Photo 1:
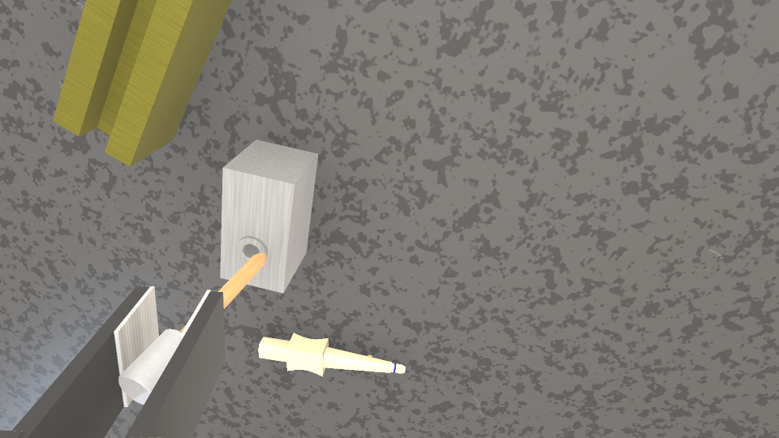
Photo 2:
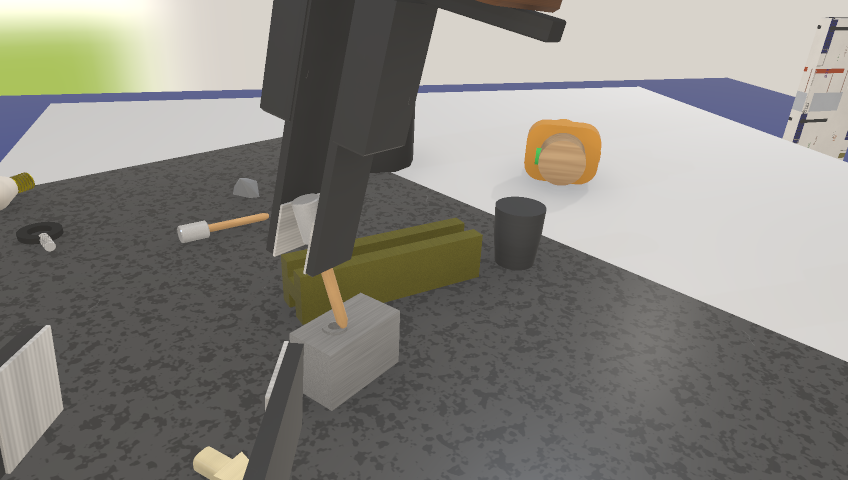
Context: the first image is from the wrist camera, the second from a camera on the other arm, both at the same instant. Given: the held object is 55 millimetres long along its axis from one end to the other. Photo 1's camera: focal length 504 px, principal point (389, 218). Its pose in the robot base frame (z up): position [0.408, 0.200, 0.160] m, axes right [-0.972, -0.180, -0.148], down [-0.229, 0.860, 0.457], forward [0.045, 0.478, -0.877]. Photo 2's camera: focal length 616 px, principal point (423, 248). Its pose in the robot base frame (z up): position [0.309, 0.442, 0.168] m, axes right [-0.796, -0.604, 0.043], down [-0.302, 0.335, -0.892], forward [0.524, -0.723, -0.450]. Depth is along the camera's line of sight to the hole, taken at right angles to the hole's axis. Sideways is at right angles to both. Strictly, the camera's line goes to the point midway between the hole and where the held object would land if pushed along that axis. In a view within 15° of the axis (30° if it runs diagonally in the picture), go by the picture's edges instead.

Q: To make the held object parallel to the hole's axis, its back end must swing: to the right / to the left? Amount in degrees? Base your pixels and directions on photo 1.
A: 6° right

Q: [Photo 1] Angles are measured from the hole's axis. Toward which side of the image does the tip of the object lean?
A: Right

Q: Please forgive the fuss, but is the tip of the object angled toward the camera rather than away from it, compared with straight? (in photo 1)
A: Yes

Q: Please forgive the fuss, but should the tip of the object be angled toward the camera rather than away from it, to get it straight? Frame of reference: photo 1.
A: No
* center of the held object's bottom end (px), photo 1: (262, 255)
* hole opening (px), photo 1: (250, 252)
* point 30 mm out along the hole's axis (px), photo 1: (208, 308)
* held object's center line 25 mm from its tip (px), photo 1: (214, 307)
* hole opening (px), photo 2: (334, 325)
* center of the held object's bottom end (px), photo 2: (343, 326)
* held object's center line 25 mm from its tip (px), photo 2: (327, 272)
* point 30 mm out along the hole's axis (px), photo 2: (333, 259)
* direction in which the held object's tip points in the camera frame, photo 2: [0.19, 0.88, 0.44]
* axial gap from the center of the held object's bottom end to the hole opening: 0.12 cm
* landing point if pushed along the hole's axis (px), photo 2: (343, 328)
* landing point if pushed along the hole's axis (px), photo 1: (264, 254)

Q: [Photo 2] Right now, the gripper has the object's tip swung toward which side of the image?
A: Right

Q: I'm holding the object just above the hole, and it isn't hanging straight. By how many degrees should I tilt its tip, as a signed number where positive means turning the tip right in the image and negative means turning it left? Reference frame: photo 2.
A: -13°
